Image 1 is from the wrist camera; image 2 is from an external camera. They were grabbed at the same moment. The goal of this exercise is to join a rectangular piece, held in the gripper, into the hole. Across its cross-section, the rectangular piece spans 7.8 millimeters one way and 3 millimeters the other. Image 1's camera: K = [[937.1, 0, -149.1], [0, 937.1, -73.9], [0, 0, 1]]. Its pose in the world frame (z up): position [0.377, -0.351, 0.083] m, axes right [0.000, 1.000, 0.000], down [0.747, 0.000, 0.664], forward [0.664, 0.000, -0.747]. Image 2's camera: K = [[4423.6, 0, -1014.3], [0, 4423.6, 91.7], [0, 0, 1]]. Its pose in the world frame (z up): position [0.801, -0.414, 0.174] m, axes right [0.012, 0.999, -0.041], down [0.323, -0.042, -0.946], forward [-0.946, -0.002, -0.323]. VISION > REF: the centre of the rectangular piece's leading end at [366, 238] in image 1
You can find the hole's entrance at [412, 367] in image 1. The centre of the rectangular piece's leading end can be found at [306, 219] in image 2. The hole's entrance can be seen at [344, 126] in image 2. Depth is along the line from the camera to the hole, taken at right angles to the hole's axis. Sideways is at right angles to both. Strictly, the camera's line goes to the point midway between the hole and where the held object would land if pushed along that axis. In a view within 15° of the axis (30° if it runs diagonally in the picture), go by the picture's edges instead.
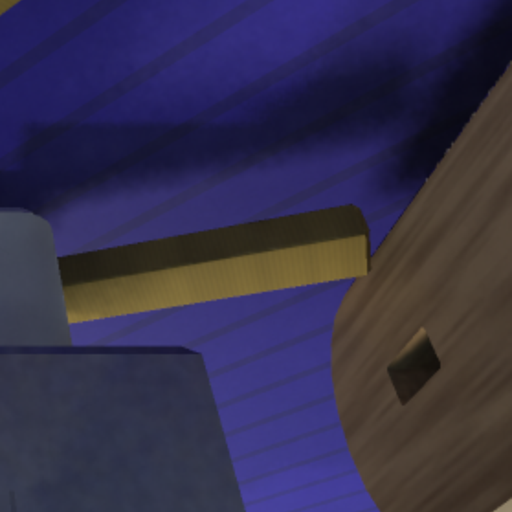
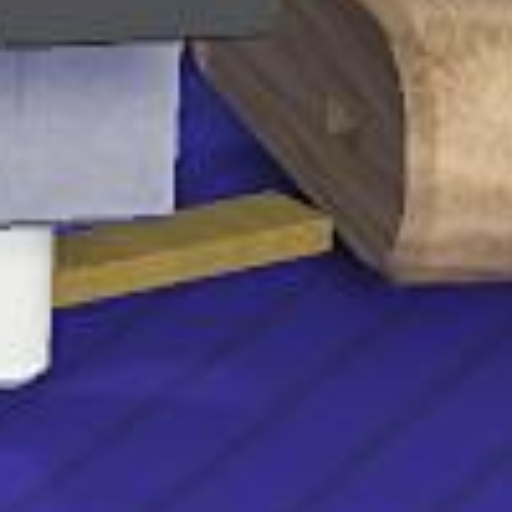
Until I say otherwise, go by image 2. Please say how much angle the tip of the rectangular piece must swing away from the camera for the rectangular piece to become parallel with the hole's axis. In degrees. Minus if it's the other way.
-19.8
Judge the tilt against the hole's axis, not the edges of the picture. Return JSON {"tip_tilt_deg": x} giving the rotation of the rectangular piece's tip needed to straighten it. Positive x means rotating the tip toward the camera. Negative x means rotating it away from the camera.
{"tip_tilt_deg": 19.8}
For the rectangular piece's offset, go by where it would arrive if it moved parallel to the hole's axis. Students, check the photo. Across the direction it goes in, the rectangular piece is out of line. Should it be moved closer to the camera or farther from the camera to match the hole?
Closer
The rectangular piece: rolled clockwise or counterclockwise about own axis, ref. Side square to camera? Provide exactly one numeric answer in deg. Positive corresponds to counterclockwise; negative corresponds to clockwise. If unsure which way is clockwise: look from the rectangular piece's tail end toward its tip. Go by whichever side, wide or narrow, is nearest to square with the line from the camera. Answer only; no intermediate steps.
-25.5
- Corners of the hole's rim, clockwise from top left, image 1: [423, 325], [442, 366], [402, 407], [386, 368]
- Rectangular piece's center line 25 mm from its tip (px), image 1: [87, 286]
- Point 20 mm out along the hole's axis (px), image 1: [175, 367]
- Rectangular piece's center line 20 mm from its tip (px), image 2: [106, 261]
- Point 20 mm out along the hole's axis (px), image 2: [102, 136]
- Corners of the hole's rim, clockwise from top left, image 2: [331, 91], [361, 124], [358, 162], [328, 129]
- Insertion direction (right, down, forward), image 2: [1.00, -0.04, 0.00]
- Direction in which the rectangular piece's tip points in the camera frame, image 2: [0.93, -0.16, 0.34]
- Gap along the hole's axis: 1 mm
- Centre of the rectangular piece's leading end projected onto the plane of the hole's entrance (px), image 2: [323, 218]
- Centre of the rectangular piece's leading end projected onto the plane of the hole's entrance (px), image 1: [382, 238]
